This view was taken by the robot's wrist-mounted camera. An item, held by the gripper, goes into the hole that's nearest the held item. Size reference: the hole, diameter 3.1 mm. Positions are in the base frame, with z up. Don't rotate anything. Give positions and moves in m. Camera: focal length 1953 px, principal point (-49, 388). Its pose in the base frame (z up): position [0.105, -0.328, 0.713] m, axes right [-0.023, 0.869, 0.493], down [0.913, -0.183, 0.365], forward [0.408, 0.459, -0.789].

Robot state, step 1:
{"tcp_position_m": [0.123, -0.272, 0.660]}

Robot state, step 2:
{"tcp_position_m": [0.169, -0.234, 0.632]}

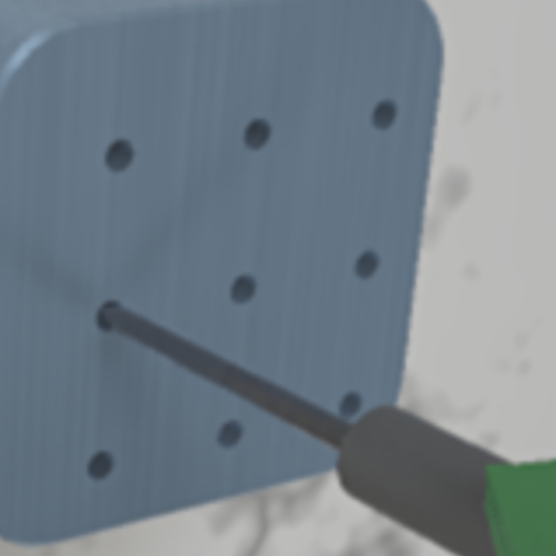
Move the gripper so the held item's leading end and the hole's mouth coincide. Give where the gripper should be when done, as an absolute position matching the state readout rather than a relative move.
[0.170, -0.233, 0.632]
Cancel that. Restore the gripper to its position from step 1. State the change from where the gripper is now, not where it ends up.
[-0.046, -0.038, 0.028]
